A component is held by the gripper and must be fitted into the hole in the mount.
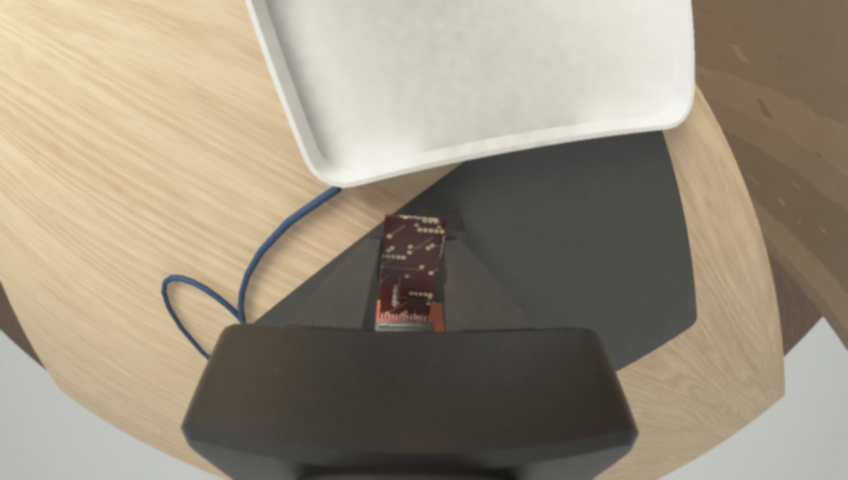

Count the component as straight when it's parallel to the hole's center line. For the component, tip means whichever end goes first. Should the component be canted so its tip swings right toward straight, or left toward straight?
Right
